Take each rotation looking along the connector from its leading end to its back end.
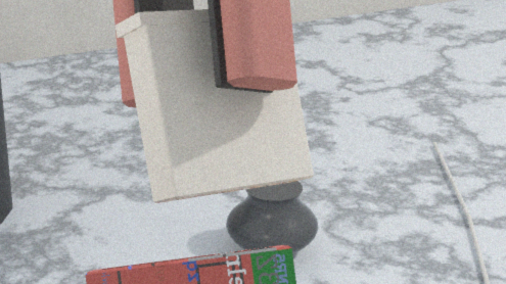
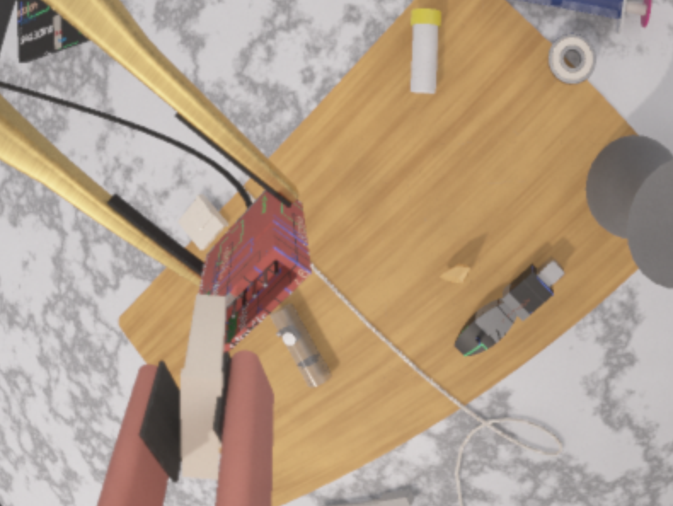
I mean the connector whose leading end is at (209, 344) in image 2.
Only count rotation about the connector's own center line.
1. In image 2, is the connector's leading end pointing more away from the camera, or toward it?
away
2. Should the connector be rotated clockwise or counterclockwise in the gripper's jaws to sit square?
clockwise
